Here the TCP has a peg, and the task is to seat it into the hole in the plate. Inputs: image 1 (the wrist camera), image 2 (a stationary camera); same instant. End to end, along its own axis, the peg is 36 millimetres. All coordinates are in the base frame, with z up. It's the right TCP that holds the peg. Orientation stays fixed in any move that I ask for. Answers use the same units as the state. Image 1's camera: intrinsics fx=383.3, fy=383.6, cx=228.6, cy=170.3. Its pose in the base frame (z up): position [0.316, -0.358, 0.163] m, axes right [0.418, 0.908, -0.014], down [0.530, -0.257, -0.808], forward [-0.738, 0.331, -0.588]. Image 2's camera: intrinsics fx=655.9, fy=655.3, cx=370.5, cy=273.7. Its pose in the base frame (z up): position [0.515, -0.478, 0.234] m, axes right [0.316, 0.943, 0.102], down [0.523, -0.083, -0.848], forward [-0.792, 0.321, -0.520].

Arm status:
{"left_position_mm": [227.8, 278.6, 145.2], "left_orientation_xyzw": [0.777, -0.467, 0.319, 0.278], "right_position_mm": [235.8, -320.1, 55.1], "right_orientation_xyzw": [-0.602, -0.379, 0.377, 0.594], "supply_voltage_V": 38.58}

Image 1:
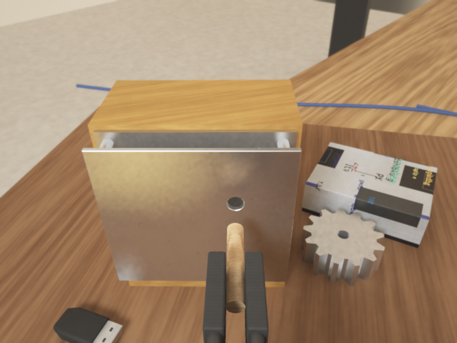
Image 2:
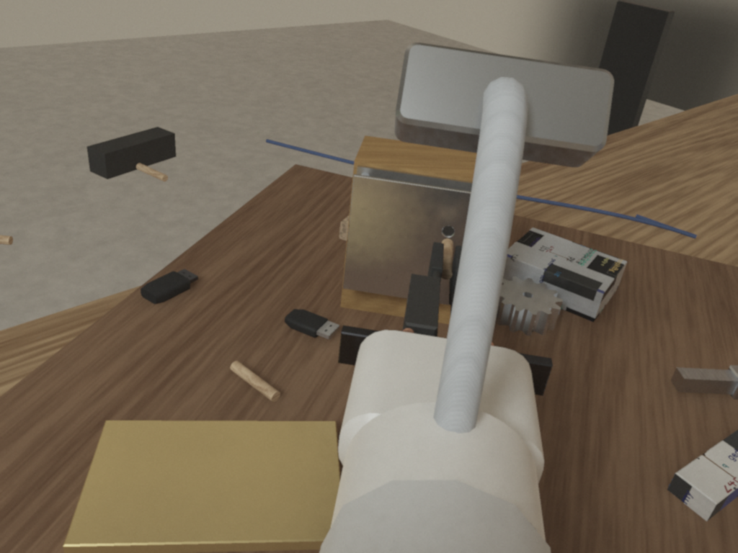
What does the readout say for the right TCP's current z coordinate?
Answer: 55.1
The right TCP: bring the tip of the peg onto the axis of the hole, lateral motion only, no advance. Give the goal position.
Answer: [235.8, -320.1, 55.7]
